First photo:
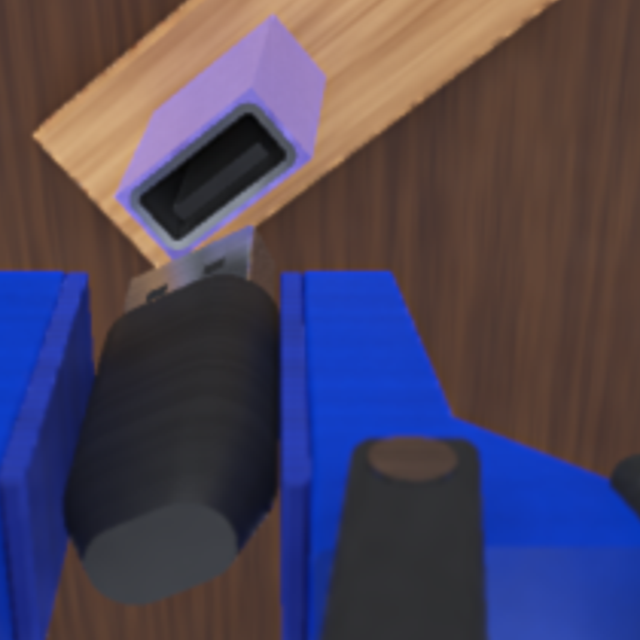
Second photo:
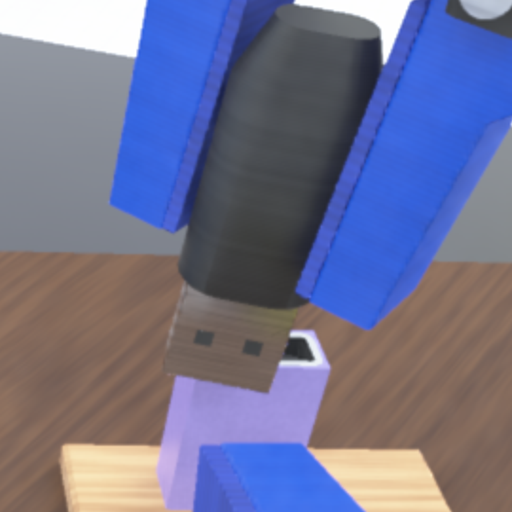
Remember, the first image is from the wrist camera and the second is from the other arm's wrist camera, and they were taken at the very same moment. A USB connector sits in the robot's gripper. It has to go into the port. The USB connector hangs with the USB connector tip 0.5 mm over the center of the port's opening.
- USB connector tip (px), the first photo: (202, 272)
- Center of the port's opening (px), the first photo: (211, 178)
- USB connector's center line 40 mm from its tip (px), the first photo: (160, 554)
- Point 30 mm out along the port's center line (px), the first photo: (154, 352)
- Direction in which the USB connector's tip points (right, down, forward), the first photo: [0.02, -0.48, 0.88]
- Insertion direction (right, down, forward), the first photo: [0.08, -0.49, 0.87]
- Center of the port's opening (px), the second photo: (257, 348)
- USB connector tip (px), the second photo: (215, 373)
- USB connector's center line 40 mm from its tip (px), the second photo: (328, 22)
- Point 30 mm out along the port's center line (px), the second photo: (322, 99)
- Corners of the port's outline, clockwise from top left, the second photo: (199, 334), (305, 337), (316, 362), (207, 360)
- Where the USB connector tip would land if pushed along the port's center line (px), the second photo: (214, 376)
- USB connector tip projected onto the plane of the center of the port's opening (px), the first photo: (203, 270)
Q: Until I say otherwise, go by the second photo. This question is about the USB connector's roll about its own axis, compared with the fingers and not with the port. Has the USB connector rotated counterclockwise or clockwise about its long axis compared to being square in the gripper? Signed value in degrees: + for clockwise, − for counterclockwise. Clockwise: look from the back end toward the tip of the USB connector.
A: -26.8
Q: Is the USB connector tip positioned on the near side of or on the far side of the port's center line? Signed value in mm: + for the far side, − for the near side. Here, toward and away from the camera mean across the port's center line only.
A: -7.6
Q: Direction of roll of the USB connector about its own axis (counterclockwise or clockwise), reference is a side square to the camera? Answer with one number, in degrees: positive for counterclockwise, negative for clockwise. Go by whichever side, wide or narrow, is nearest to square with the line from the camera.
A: +7.6
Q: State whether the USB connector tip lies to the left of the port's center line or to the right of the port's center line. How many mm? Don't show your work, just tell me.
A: Left, 3.8 mm
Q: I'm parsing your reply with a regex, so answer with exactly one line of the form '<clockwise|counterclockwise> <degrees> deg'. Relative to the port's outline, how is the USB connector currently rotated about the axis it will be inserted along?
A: clockwise 13.4 deg
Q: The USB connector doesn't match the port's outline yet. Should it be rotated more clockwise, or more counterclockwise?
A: It should be rotated more counterclockwise.
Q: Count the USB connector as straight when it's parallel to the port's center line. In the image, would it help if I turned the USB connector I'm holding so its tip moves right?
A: Yes
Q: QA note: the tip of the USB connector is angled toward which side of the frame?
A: Left
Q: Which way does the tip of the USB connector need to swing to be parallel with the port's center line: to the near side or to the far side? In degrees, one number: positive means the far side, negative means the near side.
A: -0.8
